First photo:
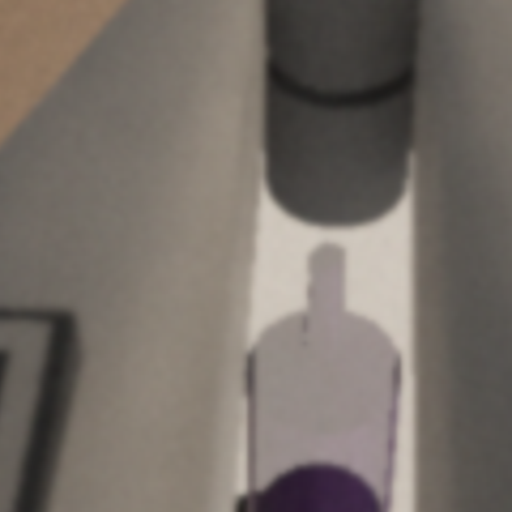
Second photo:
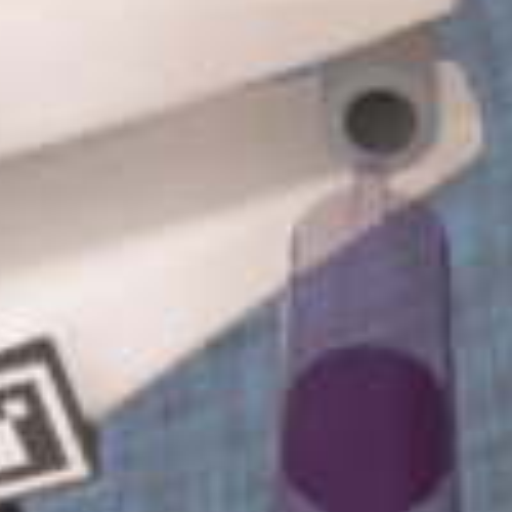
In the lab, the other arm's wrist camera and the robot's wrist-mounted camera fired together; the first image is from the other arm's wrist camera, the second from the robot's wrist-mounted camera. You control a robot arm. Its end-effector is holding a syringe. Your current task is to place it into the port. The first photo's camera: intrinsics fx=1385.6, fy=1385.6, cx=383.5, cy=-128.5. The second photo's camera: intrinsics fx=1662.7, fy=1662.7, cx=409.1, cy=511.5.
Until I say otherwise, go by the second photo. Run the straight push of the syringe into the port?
Yes. It's lined up and straight, so push it straight in.

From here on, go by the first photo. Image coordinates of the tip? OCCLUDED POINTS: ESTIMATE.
[328, 255]

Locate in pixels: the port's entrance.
[336, 176]

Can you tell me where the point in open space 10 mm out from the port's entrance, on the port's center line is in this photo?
[333, 261]

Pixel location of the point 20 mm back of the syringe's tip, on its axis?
[322, 407]

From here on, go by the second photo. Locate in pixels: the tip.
[371, 171]

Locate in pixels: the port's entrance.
[380, 122]

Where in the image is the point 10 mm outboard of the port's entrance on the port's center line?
[379, 174]

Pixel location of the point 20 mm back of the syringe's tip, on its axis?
[369, 289]

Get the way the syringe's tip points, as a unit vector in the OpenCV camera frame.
[-0.01, -0.67, 0.74]

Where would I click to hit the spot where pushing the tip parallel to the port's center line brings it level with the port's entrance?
[372, 128]

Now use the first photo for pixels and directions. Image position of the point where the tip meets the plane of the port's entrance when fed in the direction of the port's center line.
[330, 183]

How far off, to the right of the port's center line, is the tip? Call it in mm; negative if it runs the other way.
-0.5

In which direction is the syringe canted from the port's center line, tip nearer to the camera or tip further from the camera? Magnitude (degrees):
0 degrees
